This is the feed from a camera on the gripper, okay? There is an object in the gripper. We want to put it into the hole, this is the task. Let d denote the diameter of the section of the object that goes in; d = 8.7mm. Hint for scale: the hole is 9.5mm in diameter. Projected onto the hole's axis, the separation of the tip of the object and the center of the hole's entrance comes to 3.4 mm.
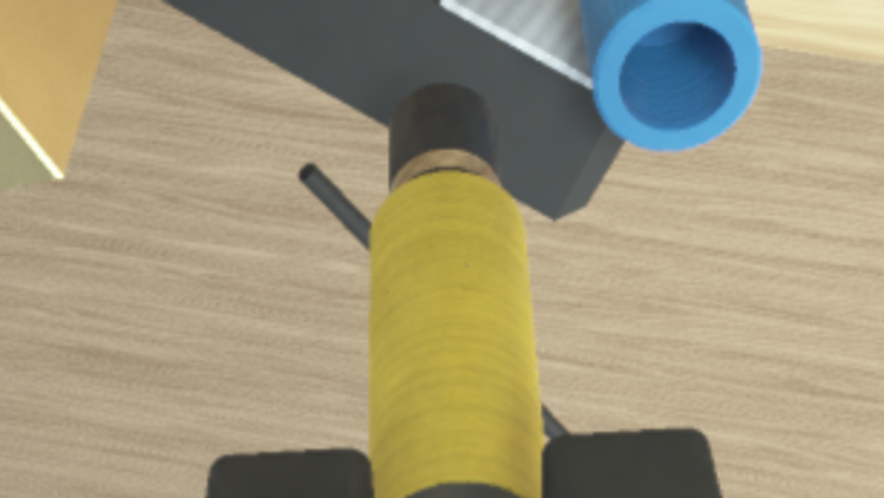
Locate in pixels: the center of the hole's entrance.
(677, 77)
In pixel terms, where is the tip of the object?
(442, 128)
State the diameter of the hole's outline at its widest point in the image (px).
122
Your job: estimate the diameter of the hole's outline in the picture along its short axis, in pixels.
104
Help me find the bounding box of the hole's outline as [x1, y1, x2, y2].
[618, 21, 735, 130]
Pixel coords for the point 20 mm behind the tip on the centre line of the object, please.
(448, 276)
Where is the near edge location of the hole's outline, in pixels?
(672, 22)
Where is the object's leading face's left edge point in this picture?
(392, 138)
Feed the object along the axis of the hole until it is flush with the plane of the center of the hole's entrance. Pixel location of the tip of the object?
(441, 108)
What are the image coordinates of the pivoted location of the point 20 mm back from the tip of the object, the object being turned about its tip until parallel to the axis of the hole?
(448, 262)
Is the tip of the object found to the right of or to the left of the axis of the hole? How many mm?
19.3 mm left
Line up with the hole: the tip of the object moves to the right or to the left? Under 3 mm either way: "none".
Right
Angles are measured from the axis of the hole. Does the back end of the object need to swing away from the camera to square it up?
No
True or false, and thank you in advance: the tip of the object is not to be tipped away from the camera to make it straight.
False
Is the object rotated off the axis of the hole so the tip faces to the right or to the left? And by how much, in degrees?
1° right
